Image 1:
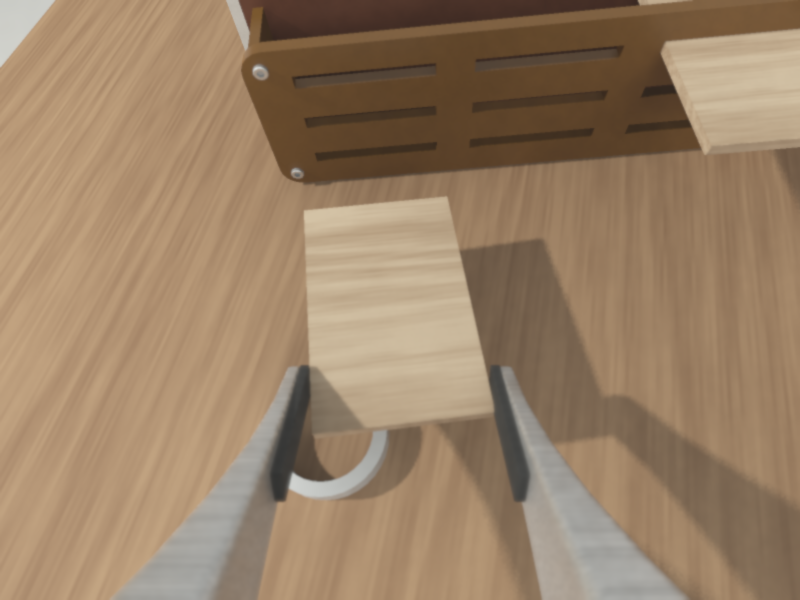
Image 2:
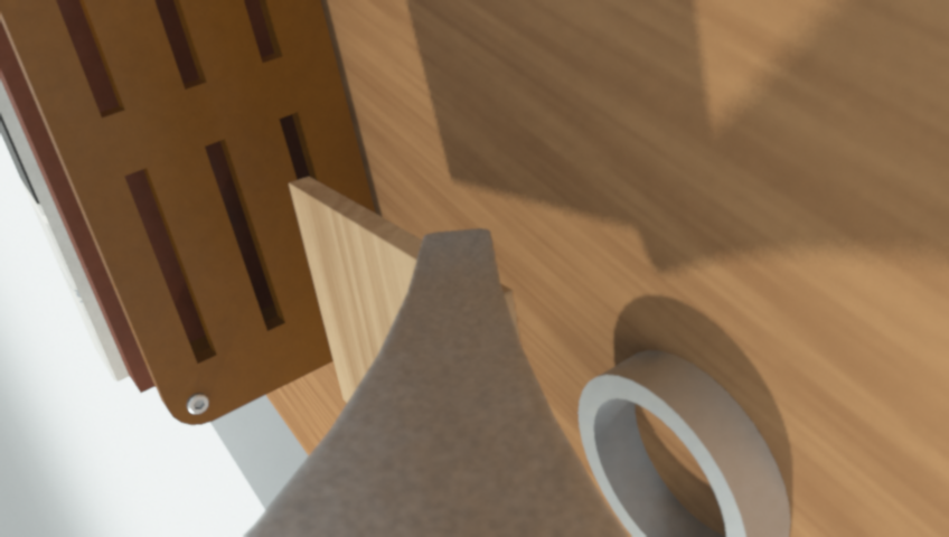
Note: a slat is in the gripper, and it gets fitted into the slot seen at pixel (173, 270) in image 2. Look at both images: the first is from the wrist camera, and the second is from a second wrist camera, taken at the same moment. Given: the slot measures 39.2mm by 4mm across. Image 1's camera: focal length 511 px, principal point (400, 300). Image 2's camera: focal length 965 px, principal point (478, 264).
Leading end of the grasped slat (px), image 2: (326, 292)
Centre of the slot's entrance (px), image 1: (364, 76)
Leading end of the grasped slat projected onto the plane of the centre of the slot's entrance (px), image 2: (253, 234)
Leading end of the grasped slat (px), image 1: (376, 207)
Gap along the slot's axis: 32 mm
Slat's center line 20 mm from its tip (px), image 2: (376, 333)
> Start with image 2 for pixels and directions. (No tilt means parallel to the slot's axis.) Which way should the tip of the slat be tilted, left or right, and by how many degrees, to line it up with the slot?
Left, 4 degrees
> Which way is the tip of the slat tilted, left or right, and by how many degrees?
Right, 4 degrees
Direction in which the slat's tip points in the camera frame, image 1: [-0.12, -0.86, 0.50]
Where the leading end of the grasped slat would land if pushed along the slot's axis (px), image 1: (372, 120)
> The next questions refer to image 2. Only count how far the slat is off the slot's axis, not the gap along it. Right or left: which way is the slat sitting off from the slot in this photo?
right
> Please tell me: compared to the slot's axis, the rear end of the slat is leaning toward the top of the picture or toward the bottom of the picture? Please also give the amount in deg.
Up, 3°
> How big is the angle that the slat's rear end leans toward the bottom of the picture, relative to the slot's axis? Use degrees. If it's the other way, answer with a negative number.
-3
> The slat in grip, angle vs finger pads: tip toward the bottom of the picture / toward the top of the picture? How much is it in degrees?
Down, 7°
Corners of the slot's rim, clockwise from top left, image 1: (291, 76), (436, 63), (436, 75), (295, 88)
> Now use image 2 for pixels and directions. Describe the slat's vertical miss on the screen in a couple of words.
Too far up
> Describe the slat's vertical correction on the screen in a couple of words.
Move it down
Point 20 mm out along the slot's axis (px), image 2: (210, 309)
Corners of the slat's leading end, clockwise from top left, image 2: (288, 182), (308, 176), (360, 391), (342, 398)
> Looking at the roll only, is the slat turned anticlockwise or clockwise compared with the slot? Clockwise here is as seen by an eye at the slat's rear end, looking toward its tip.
Clockwise
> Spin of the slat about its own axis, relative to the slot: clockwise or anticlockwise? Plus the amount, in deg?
Clockwise, 4°
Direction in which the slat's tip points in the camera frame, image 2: [-0.49, -0.27, 0.83]
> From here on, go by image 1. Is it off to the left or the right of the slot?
right
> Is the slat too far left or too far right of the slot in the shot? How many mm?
Right, 2 mm
